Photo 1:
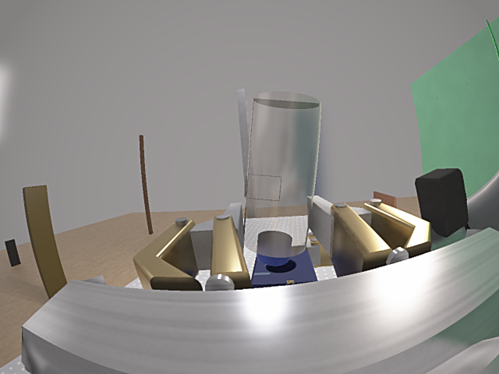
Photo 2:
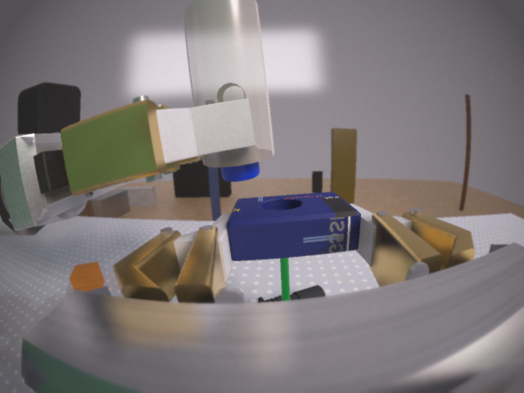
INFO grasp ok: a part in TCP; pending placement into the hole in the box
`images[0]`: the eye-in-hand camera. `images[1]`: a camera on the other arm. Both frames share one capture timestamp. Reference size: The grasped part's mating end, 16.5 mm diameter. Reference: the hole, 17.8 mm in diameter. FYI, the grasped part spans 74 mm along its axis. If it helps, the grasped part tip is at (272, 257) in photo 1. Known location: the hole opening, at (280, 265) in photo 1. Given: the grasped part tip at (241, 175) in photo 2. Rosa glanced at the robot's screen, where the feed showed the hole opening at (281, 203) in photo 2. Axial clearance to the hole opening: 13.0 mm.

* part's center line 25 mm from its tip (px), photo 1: (278, 209)
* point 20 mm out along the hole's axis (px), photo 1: (278, 233)
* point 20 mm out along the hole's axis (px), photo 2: (278, 157)
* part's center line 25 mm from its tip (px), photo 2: (233, 118)
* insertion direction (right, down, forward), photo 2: [0.08, 0.96, 0.26]
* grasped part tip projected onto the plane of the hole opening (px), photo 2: (244, 204)
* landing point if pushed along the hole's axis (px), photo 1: (274, 280)
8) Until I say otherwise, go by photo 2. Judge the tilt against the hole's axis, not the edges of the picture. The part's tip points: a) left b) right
b
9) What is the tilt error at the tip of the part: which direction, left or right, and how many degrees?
Right, 2°
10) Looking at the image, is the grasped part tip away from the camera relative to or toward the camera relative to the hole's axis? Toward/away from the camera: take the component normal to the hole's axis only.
away
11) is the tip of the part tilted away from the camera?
yes
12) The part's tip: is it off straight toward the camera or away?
Away, by 9°.
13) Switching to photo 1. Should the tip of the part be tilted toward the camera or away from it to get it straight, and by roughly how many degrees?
Toward the camera, 2°
